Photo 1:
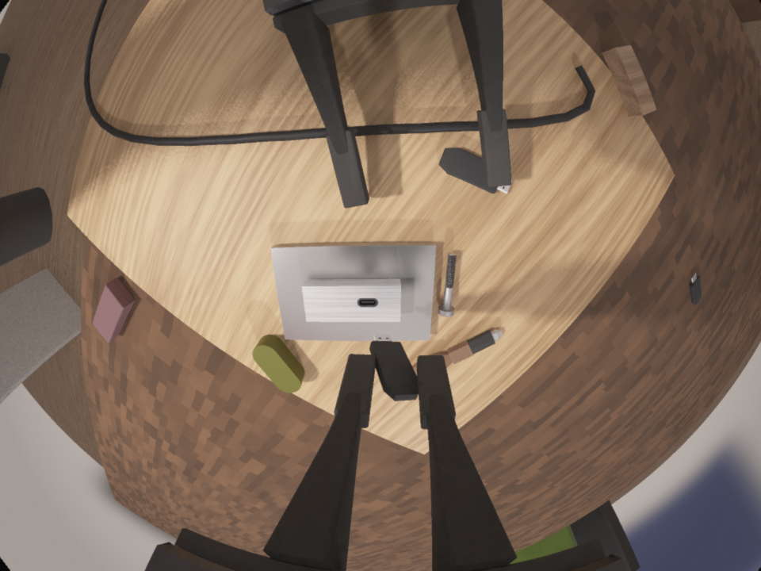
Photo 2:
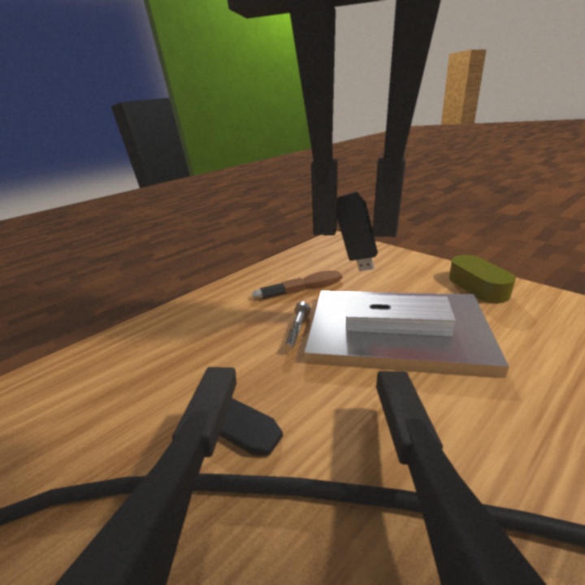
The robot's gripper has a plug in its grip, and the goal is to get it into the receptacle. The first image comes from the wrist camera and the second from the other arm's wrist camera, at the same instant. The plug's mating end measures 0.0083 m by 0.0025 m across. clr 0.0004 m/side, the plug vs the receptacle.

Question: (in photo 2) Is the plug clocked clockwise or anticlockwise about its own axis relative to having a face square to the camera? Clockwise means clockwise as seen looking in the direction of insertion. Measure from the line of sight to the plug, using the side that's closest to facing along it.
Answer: clockwise
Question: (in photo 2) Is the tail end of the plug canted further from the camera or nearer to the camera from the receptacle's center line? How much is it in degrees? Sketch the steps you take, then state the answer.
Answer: If it were straight, the plug would be seen about 63° from end-on
It's seen about 69° from end-on
Its tail end leans 69 - 63 = 6° further from the camera, so its leading end points nearer to the camera
Answer: 6° further
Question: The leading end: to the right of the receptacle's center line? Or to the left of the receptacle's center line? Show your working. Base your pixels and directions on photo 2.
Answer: Leading end at (366, 269), receptacle at (379, 306)
Gap along the axis ≈ 16.3 mm
Pushed straight in, it lands at (366, 296)
Its miss has a component of 13.7 px to the left
Scale that way ≈ 1.94 px/mm
Offset = 13.7 / 1.94 = 7.1 mm
Answer: left
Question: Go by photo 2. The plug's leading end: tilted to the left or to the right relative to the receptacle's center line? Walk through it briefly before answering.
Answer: Leading end at (366, 269)
30 mm back along its center line: (352, 214)
If it were straight, that would be at (367, 213)
The difference has a component of 15.5 px to the left
At about 2.13 px/mm, that's 15.5 / 2.13 = 7.3 mm
Its tail end leans asin(7.3 / 30) = 14° that way, so its leading end points to the right
Answer: right
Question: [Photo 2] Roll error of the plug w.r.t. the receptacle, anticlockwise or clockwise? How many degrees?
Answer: 13° clockwise
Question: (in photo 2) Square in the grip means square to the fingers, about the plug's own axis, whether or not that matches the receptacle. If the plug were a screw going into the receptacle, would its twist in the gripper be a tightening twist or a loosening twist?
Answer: It would be a tightening twist of 14 degrees.
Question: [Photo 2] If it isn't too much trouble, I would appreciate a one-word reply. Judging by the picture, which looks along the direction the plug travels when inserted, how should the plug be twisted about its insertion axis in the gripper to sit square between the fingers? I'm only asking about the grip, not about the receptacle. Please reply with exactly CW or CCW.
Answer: CCW
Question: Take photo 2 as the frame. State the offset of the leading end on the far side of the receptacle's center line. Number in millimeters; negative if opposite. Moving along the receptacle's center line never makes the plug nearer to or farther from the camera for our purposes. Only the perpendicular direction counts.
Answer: 10.0
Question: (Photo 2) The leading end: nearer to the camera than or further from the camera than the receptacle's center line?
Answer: further
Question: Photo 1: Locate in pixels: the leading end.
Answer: (381, 336)
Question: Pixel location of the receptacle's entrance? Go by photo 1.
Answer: (367, 302)
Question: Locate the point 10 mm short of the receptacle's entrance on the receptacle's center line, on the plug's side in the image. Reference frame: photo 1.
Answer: (366, 311)
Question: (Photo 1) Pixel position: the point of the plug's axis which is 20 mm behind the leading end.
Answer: (392, 364)
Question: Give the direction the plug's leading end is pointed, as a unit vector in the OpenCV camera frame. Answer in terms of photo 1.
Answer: [-0.25, -0.46, 0.85]
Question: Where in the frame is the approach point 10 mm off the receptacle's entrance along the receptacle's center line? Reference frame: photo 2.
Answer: (380, 290)
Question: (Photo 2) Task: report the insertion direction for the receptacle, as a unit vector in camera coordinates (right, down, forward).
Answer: [0.11, 0.85, 0.51]
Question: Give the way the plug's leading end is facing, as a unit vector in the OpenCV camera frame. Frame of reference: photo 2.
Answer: [0.32, 0.88, 0.35]
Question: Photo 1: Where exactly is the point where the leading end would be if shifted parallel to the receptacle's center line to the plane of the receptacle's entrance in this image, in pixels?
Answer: (381, 319)
